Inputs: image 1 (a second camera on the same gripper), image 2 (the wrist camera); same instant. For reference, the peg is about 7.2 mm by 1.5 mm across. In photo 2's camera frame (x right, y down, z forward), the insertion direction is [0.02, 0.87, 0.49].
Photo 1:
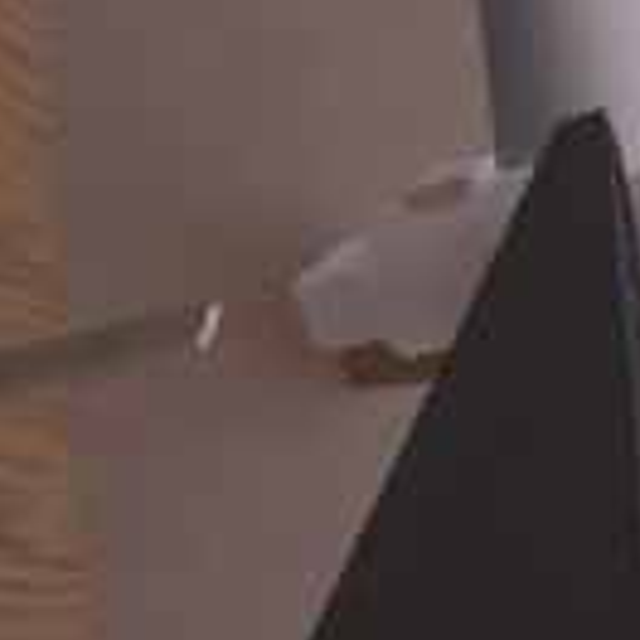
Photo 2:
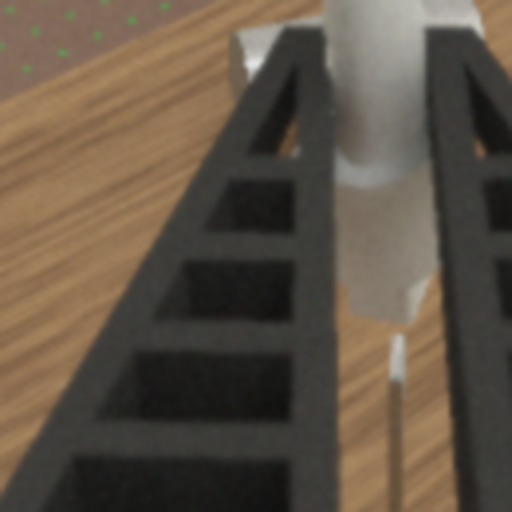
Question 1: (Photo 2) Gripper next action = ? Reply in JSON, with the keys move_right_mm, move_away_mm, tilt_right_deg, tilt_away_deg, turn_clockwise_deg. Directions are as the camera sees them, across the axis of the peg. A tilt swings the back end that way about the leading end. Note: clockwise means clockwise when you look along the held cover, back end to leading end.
{"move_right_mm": 0.0, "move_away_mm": 0.0, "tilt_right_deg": 4, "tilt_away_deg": 7, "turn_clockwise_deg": -14}
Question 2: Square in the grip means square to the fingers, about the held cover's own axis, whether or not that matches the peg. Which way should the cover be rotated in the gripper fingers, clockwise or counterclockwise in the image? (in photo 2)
Counterclockwise
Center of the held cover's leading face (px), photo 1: [326, 297]
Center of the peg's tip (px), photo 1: [212, 324]
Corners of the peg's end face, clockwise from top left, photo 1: [218, 298], [224, 310], [207, 352], [201, 339]
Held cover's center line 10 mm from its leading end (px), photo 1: [420, 274]
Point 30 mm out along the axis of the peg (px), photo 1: [505, 251]
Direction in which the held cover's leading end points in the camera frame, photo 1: [-0.91, 0.28, 0.31]
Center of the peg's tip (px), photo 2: [397, 355]
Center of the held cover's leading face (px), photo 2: [398, 276]
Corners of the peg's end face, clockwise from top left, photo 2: [392, 331], [405, 331], [402, 379], [388, 379]
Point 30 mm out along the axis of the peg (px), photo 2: [398, 144]
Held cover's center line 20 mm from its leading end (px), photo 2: [385, 144]
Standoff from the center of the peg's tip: 12.1 mm
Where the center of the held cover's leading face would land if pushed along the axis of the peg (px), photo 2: [397, 355]
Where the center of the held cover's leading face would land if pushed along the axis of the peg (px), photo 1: [212, 324]
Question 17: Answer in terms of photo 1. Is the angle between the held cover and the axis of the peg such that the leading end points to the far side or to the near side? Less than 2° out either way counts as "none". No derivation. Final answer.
Far side
